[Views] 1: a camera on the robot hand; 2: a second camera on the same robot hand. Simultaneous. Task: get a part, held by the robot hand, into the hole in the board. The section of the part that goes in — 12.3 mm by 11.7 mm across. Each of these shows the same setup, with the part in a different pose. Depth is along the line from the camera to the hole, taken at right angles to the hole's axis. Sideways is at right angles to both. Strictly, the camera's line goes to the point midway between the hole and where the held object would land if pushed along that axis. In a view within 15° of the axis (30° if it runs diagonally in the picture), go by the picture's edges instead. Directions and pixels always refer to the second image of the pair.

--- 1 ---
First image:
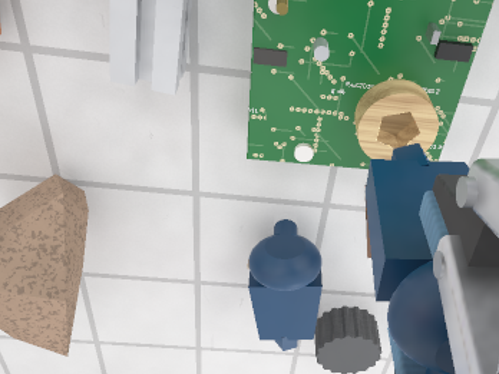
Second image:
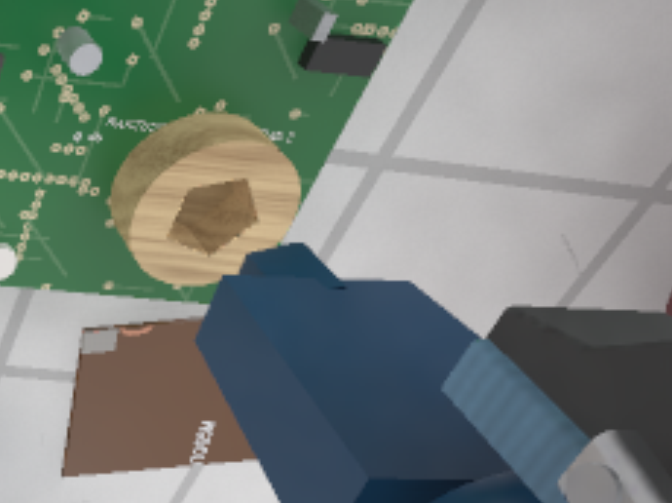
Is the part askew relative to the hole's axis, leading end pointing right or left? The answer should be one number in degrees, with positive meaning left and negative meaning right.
+2
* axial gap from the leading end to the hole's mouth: 20.3 mm

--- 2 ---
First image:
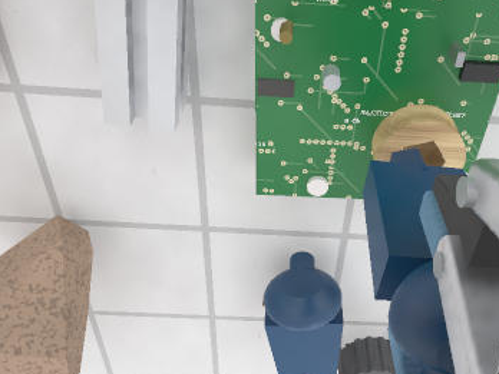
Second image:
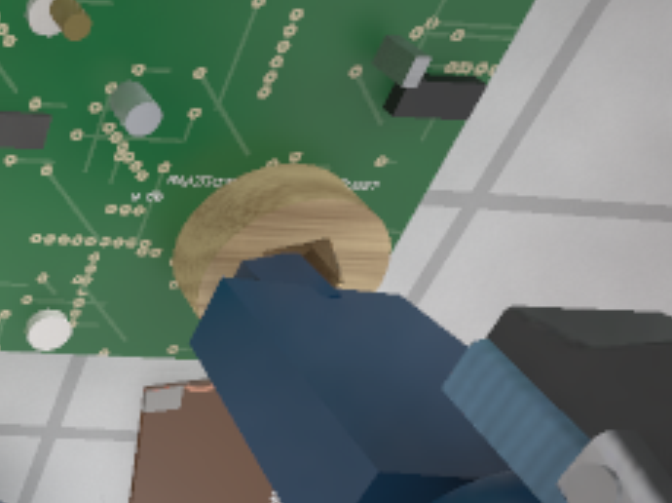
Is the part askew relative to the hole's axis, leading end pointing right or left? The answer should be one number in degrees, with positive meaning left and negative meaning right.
+4
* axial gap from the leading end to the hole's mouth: 0.5 mm

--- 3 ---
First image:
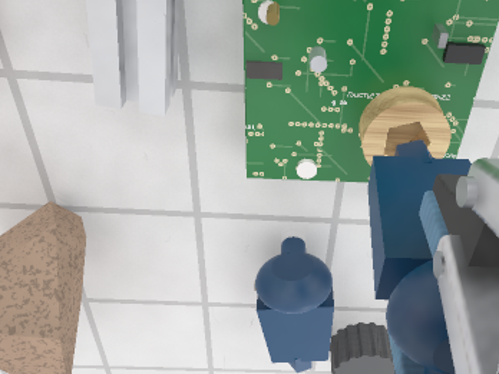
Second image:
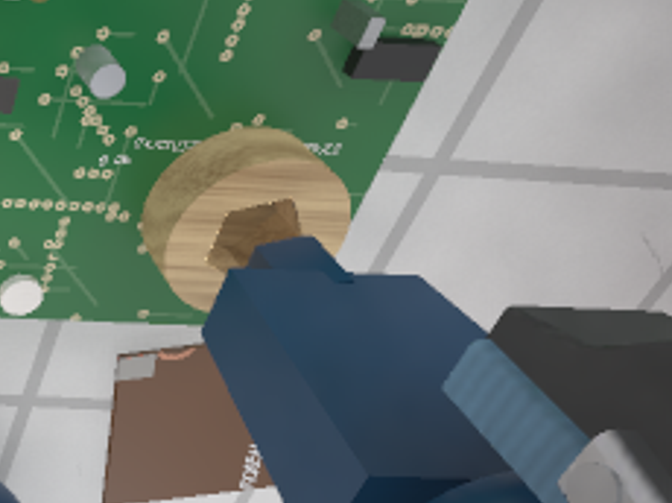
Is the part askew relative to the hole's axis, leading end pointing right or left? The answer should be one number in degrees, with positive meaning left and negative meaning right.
0
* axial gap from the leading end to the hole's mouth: 6.9 mm

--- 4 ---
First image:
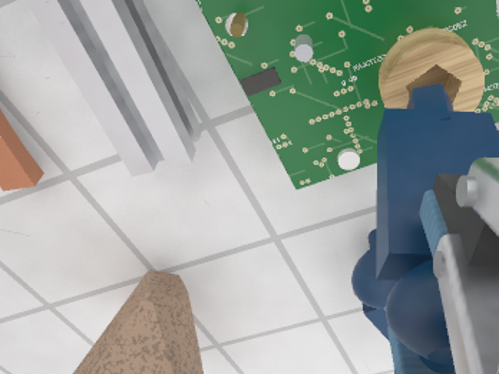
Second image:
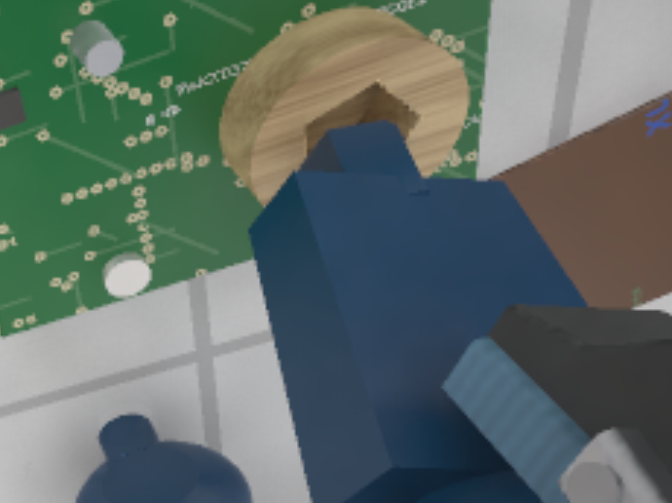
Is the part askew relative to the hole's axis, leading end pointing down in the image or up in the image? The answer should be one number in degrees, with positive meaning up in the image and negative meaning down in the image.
+16
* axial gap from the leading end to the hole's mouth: 1.9 mm

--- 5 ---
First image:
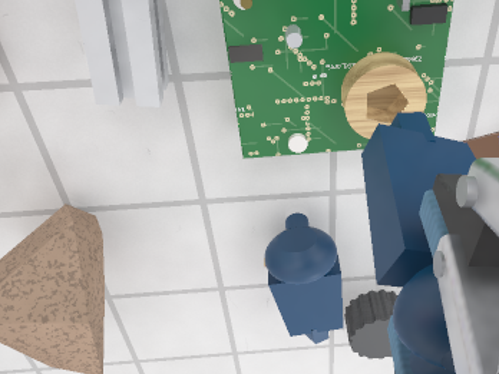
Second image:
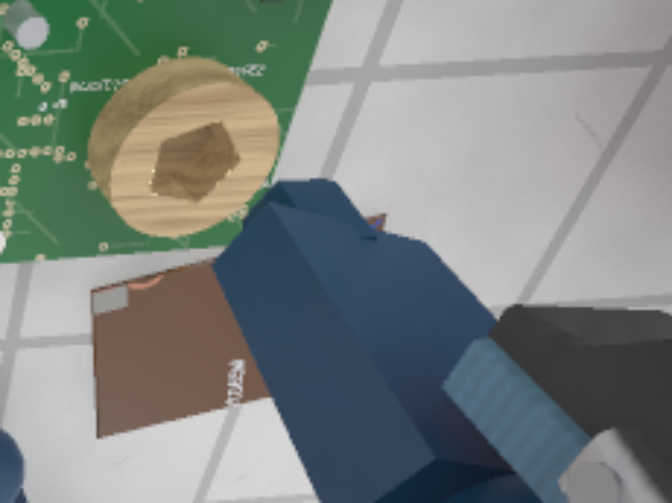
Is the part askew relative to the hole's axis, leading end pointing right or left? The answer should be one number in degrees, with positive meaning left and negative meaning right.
-7
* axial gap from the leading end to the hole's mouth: 24.4 mm
